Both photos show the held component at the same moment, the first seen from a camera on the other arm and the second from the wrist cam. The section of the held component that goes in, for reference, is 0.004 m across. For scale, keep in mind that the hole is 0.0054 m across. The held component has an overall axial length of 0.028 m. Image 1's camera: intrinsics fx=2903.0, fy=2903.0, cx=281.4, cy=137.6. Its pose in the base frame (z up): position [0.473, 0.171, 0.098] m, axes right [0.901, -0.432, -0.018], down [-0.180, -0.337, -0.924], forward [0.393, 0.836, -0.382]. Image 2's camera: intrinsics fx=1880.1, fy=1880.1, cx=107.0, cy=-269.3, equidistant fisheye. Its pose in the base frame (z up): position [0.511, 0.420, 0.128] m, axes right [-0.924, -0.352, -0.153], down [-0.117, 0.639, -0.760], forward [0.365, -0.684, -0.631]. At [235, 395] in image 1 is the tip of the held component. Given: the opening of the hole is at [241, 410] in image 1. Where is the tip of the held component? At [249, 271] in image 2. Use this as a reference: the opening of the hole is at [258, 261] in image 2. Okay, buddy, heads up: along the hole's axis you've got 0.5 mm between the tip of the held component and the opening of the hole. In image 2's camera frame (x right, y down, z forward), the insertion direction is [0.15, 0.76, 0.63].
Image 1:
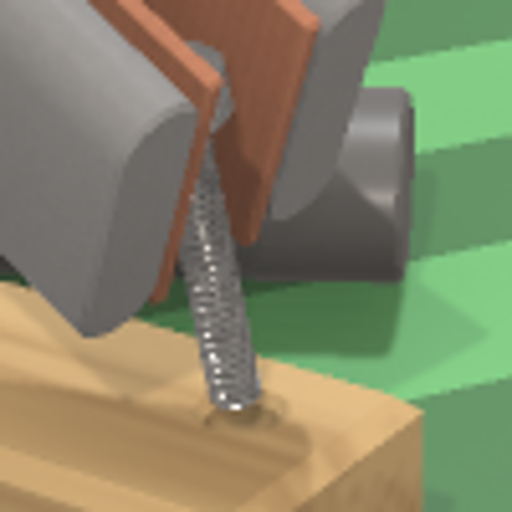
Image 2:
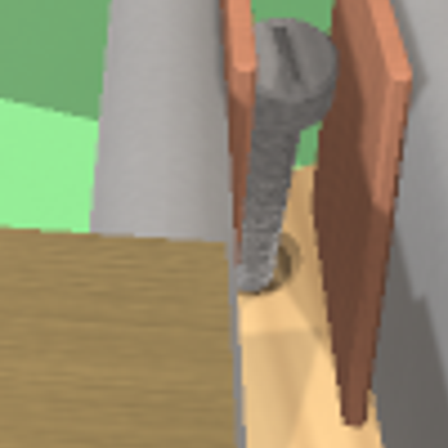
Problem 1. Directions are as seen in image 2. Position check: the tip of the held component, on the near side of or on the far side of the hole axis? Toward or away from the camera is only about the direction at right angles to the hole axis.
near side

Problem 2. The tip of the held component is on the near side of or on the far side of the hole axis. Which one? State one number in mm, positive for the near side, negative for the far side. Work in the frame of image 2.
1.2

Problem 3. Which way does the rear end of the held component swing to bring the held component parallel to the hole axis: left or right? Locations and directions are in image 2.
left

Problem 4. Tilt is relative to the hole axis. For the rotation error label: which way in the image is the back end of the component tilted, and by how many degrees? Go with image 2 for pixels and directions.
Right, 11°

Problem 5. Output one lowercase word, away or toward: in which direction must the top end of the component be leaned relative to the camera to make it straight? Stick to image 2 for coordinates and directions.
away

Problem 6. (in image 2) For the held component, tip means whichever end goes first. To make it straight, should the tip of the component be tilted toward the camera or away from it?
The tip should be tilted 2° toward the camera.
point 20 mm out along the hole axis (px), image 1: [234, 156]
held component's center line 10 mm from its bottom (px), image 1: [212, 281]
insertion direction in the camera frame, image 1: [0.02, 0.92, 0.38]
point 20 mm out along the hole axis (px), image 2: [232, 111]
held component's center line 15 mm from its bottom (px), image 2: [268, 162]
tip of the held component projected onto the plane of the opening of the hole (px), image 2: [249, 275]
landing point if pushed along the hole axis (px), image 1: [236, 401]
